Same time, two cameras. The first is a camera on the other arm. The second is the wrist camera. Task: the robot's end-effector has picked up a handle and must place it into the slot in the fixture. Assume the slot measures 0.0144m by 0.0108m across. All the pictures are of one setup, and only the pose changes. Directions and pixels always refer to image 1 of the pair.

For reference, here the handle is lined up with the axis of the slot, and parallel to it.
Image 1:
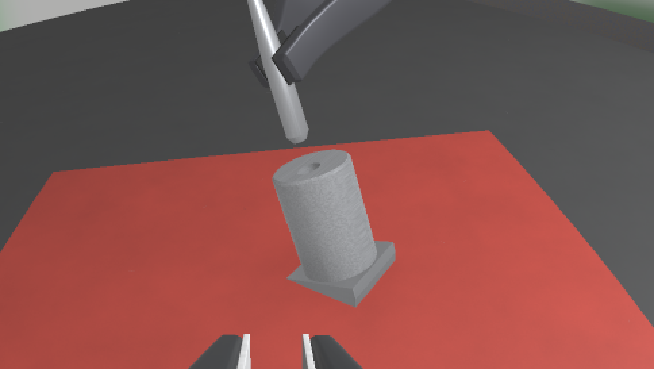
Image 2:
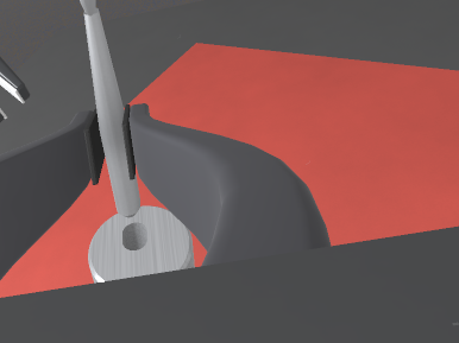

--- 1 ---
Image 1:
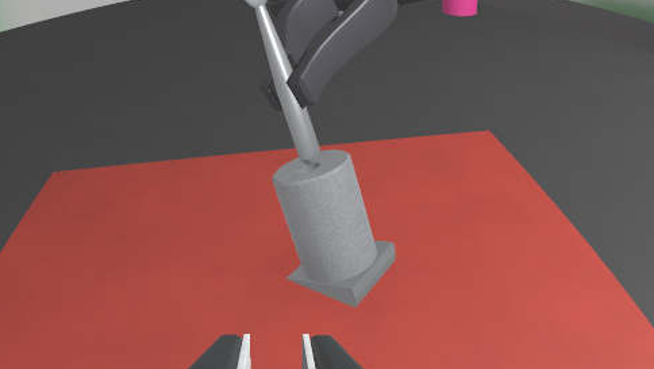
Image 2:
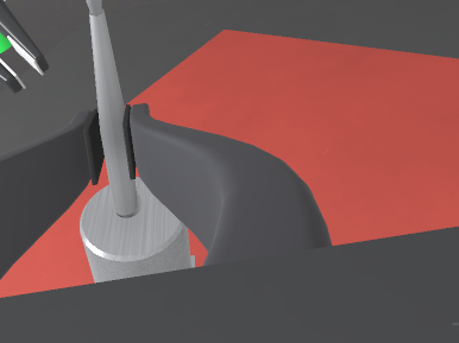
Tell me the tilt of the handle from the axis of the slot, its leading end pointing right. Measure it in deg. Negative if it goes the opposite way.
+1

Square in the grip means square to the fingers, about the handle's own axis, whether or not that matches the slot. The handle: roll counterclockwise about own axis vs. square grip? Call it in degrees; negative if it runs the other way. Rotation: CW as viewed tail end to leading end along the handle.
0

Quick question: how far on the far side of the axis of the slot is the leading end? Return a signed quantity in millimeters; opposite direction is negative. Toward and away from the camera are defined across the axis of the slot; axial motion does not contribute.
+3
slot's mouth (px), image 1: (308, 168)
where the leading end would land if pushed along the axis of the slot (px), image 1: (313, 165)
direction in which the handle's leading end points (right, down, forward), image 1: [0.32, 0.91, 0.26]

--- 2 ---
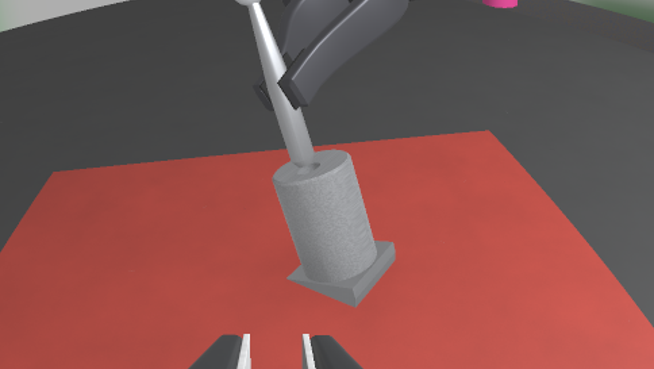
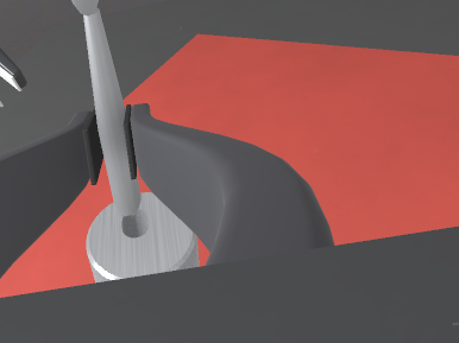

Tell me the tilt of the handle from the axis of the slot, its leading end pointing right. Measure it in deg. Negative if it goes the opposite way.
0

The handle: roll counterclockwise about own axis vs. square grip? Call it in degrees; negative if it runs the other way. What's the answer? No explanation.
-15

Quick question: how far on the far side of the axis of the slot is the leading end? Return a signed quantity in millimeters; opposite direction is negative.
-4
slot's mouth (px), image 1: (308, 168)
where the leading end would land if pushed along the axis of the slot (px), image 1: (307, 171)
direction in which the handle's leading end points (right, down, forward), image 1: [0.30, 0.91, 0.29]

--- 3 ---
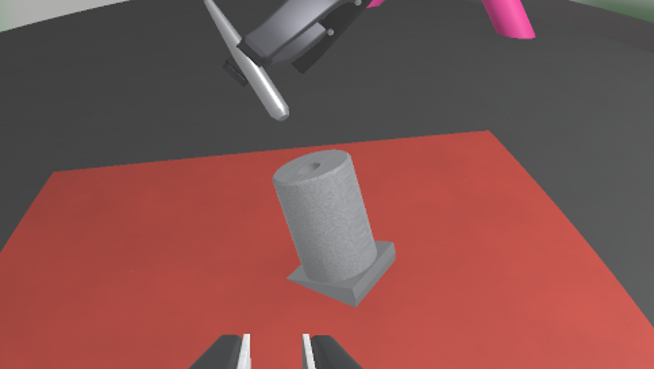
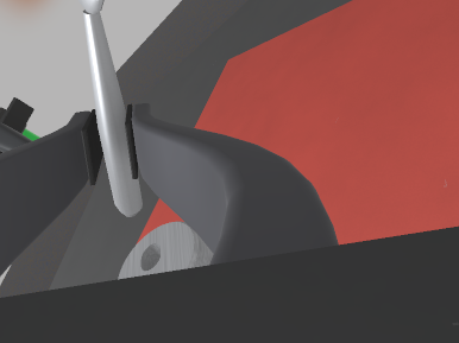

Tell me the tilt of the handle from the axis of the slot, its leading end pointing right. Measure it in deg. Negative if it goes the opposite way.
+14

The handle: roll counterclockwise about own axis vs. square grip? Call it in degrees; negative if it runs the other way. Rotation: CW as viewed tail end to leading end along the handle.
+28

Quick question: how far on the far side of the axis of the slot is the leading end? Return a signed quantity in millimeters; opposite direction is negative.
+10
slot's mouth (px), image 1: (308, 168)
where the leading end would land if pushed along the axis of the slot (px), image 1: (299, 165)
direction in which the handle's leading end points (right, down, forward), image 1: [0.52, 0.83, -0.21]
